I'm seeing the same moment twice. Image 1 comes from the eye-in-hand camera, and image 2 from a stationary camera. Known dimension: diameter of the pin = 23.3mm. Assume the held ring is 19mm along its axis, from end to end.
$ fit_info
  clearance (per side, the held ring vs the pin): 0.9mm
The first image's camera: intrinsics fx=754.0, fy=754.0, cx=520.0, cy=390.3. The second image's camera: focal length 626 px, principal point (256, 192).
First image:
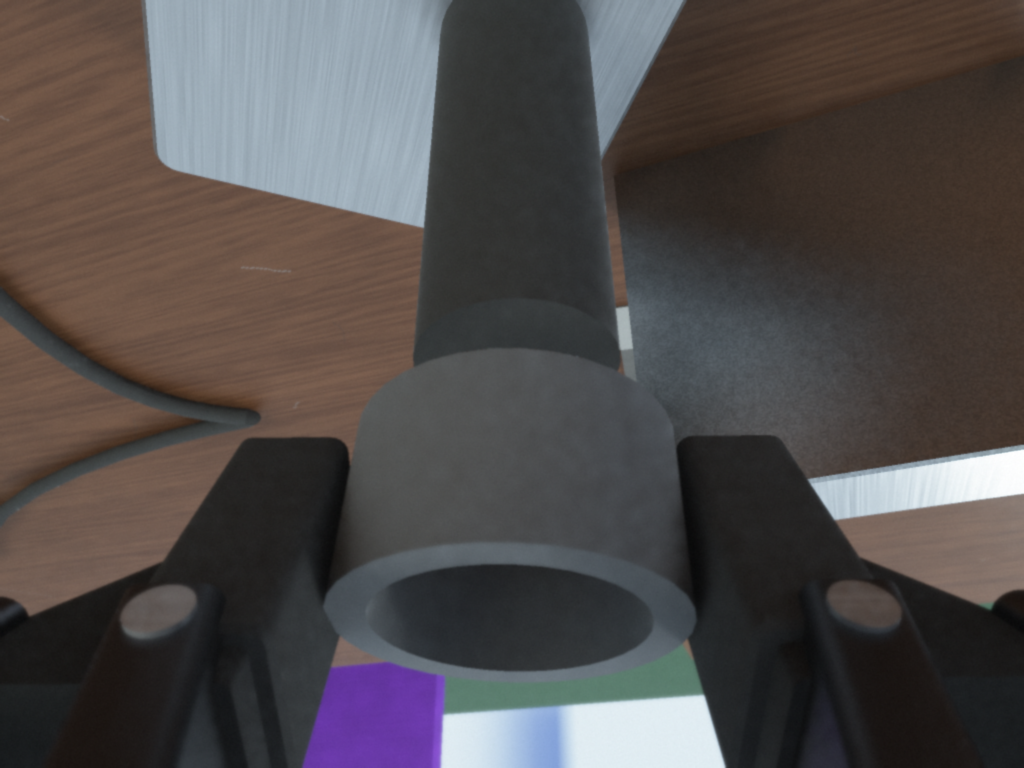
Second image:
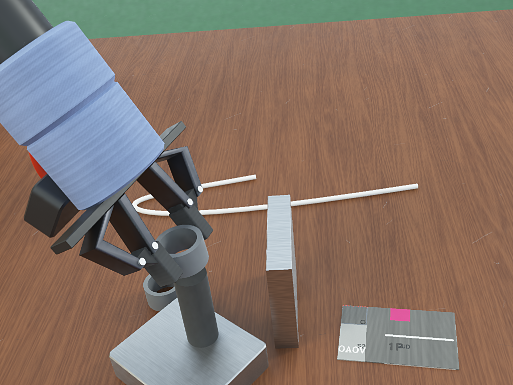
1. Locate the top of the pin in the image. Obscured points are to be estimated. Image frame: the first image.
(516, 365)

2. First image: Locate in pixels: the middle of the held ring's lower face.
(515, 449)

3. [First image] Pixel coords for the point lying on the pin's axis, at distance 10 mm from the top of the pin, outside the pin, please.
(517, 442)

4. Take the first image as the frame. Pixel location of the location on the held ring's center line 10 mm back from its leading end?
(512, 536)

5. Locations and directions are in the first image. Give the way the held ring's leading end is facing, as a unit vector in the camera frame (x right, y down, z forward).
[0.03, -0.79, 0.61]

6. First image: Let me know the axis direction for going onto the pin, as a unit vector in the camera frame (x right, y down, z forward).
[-0.01, -0.84, 0.55]

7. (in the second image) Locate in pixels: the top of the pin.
(189, 274)

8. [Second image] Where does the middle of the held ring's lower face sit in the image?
(185, 261)

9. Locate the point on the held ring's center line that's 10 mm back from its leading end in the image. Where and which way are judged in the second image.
(181, 250)

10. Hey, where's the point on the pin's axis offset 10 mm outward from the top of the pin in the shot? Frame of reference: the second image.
(187, 263)

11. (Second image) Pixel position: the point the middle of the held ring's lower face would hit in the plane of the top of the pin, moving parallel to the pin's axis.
(188, 274)

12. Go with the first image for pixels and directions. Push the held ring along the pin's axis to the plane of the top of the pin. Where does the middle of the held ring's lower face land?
(515, 359)

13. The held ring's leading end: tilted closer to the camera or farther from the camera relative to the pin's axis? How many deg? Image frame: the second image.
1° closer

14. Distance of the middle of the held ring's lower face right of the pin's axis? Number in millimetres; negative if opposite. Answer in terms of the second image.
-1.0

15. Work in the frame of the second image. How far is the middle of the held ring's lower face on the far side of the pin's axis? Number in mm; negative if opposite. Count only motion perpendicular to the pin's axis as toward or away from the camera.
0.5

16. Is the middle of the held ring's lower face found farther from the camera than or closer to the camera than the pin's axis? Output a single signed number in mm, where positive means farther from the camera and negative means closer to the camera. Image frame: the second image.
0.5

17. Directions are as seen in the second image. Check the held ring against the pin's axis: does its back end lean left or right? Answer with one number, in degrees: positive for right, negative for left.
-5

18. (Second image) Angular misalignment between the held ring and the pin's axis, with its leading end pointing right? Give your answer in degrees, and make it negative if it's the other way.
5

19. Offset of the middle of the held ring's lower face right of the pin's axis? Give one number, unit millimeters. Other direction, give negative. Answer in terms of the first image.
-0.2

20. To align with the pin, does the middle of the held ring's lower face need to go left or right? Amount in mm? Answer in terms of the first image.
0.2 mm right
